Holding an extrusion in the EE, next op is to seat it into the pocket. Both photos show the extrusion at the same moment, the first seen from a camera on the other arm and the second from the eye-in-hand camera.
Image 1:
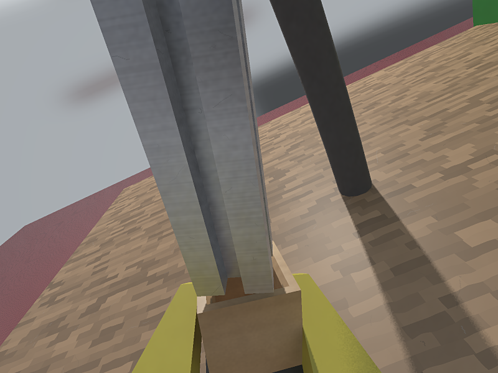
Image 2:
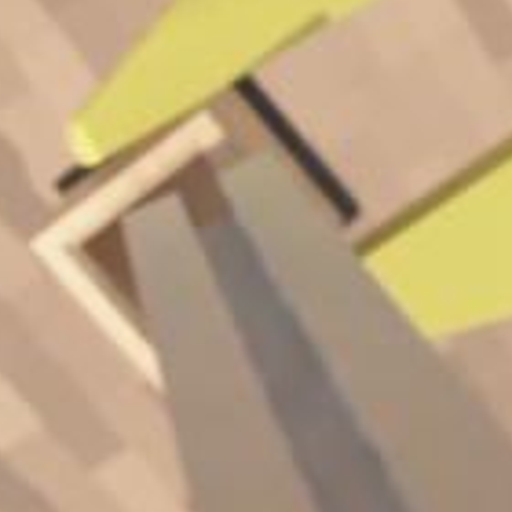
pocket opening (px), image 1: (242, 270)
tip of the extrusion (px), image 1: (238, 265)
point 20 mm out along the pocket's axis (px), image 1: (231, 191)
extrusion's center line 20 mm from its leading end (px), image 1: (220, 185)
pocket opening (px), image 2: (188, 258)
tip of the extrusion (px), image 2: (227, 251)
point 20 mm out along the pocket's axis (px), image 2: (164, 323)
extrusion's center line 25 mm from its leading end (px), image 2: (261, 319)
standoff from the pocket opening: 4.7 mm
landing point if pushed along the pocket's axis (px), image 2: (231, 237)
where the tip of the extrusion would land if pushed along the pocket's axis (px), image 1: (240, 283)

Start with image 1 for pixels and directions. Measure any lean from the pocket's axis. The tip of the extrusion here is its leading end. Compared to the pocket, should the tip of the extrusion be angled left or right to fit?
Left.

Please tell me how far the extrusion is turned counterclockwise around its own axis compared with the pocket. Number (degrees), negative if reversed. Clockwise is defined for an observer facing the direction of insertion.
-15

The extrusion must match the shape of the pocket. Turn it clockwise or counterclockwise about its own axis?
counterclockwise

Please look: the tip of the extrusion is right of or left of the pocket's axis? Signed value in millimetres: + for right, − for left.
-0.7

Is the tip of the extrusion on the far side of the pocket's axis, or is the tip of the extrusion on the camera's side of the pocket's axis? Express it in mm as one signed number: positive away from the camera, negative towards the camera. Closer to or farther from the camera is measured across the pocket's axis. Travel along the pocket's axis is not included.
-4.6

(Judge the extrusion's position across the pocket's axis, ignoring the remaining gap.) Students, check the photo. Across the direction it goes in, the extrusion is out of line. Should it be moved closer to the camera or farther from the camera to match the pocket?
Farther

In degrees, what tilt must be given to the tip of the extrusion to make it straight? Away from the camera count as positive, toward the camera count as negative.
-11°
